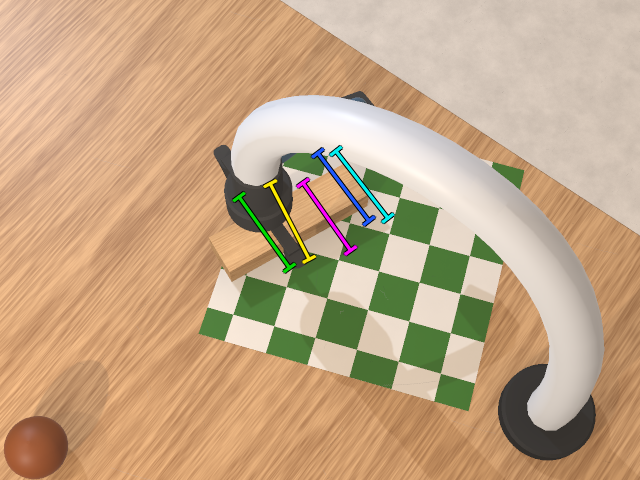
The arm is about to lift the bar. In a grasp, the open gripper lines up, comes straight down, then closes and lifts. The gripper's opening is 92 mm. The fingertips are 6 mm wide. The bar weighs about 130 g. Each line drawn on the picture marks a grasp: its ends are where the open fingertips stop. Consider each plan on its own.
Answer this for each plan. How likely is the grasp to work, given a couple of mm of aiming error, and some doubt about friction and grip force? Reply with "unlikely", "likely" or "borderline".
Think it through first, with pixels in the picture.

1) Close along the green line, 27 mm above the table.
Open fingertips: (239, 196) and (289, 267)
Way in: clear.
The fingers overlap it by 3 mm from their tips.
Width at the pads: 42 mm
Once gripped, the pads press on it head-on.
Weight: about 130 g
Center of mass: (289, 221), 31 mm horizontally from the middle of where it's gripped
The pads can hold that.
Answer: likely

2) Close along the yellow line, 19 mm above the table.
Open fingertips: (270, 183) and (309, 259)
Way in: clear.
The fingers overlap it by 12 mm from their tips.
Width at the pads: 42 mm
Once gripped, the pads press on it about 5° from head-on.
Weight: about 130 g
Center of mass: (289, 221), 2 mm horizontally from the middle of where it's gripped
The pads can hold that.
Answer: likely
